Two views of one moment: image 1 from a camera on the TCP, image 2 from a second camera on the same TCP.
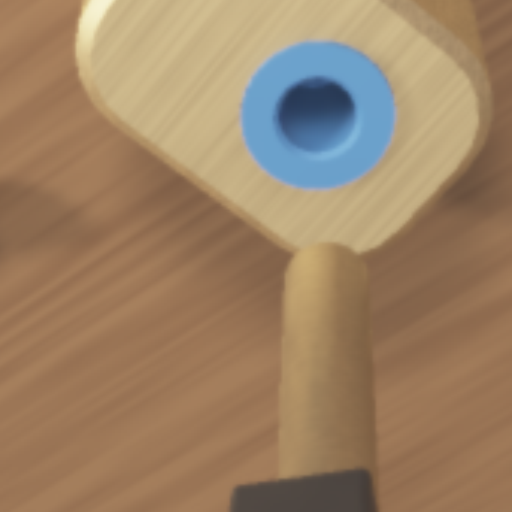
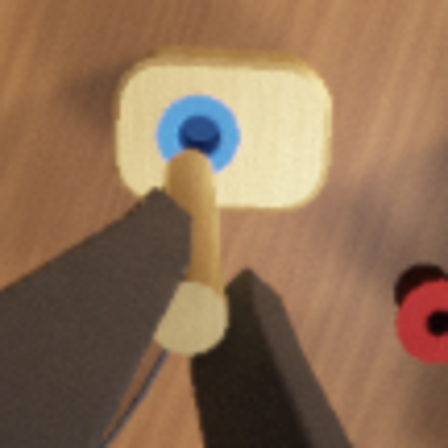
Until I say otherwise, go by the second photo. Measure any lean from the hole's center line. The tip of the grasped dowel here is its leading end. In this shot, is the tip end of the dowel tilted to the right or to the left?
It's tilted to the left.

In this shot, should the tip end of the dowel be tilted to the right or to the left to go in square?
It should be tilted to the right.

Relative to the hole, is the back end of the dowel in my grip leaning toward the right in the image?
Yes
